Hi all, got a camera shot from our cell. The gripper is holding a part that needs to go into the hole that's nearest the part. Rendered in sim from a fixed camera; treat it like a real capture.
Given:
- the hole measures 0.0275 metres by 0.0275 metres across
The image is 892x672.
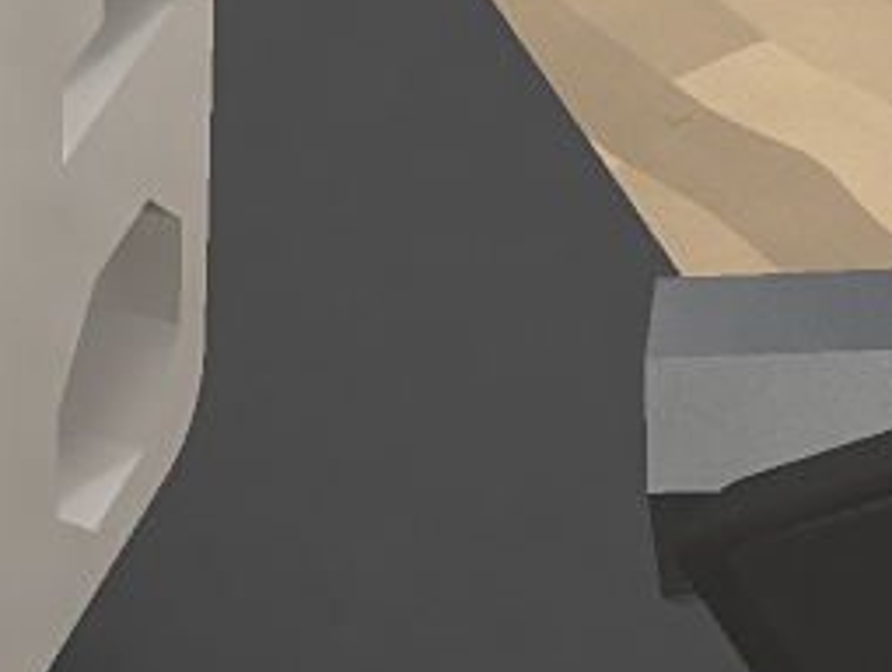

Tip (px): [667, 443]
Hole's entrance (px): [121, 367]
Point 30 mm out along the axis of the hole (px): [464, 457]
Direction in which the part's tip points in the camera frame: [-0.94, 0.03, 0.34]
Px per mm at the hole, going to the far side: 3.4
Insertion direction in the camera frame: [-0.89, -0.25, 0.37]

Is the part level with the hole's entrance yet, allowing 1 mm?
No
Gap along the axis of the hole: 45.2 mm
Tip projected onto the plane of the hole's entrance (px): [142, 309]
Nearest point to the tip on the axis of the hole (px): [647, 505]

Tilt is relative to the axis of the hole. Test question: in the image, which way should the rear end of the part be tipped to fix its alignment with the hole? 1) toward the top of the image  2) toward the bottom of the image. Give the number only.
2

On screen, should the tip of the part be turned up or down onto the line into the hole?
up

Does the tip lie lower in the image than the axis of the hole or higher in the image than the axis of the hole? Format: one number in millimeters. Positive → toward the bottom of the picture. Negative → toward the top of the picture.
-5.1
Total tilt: 16°
